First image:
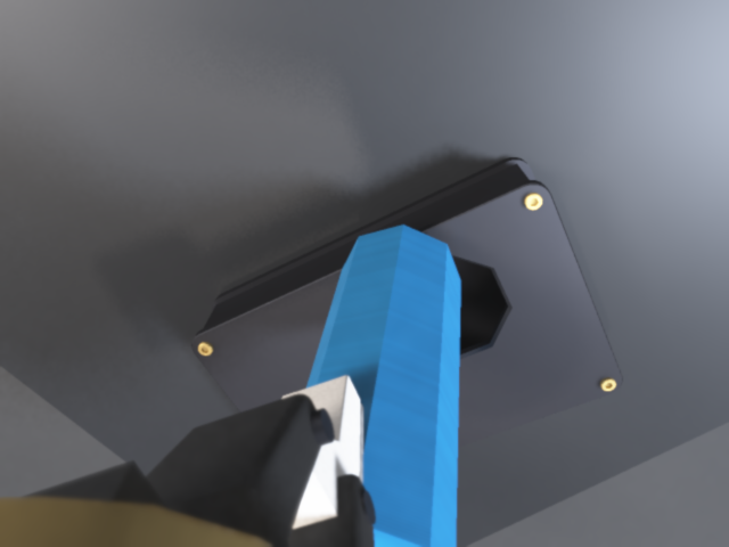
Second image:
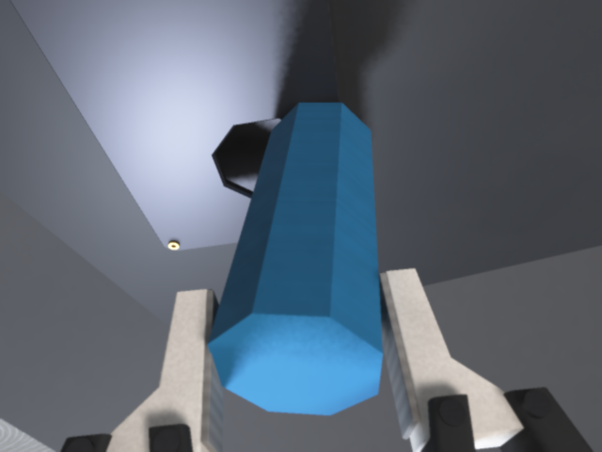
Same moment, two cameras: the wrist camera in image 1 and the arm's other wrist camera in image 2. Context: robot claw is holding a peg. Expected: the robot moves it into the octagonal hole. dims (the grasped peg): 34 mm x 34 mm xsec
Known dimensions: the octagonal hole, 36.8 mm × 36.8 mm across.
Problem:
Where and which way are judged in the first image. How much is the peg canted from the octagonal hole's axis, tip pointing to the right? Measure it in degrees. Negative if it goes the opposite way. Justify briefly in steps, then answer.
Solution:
Tip at (400, 275)
50 mm back along its center line: (380, 402)
If it were straight, that would be at (405, 375)
The difference has a component of 30.0 px to the left
At about 4.29 px/mm, that's 30.0 / 4.29 = 7.0 mm
Its back end leans asin(7.0 / 50) = 8° that way, so its tip points to the right
Answer: 8
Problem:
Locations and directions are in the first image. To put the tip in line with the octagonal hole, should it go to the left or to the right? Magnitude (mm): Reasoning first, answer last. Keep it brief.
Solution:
Tip at (400, 275), octagonal hole at (447, 311)
Gap along the axis ≈ 4.0 mm
Pushed straight in, it lands at (400, 269)
Its miss has a component of 41.1 px to the left
Scale that way ≈ 3.14 px/mm
Offset = 41.1 / 3.14 = 13.1 mm
Answer: right, 13.1 mm
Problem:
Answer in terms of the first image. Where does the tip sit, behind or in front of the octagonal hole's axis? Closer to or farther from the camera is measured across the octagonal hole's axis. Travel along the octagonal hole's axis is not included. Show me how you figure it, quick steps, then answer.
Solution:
The first image: tip at (400, 275), octagonal hole at (447, 311)
The second image: tip at (321, 148), octagonal hole at (268, 163)
Let g be the gap along the axis, d the offset away from the first image's camera, and s the offset to the right in the first image
s ≈ -13.1 mm
In the first image it looks -13.4 mm out along the axis: 0.52 g + 0.85 d + 0.06 s = -13.4
In the second image it looks -5.7 mm out along the axis: 0.66 g - 0.09 d + 0.75 s = -5.7
Solving: g = 3.9 mm, d = -17.2 mm
Answer: in front
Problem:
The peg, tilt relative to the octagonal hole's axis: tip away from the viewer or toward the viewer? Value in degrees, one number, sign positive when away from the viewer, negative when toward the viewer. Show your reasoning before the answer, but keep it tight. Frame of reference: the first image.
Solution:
Tip at (400, 275)
50 mm back along its center line: (380, 402)
If it were straight, that would be at (405, 375)
The difference has a component of 28.0 px away from the viewer
At about 3.45 px/mm, that's 28.0 / 3.45 = 8.1 mm
Its back end leans asin(8.1 / 50) = 9° that way, so its tip points toward the viewer
Answer: -9
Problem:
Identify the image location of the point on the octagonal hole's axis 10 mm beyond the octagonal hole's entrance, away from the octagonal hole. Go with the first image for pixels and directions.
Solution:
(450, 328)
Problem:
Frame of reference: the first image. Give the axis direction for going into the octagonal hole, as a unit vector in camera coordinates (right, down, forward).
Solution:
[0.04, -0.45, 0.89]
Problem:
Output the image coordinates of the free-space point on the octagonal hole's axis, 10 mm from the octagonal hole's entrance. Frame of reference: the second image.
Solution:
(268, 182)
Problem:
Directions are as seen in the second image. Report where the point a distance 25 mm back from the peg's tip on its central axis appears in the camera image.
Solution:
(316, 188)
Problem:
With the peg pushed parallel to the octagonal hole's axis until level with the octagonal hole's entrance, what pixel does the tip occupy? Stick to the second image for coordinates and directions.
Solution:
(320, 140)
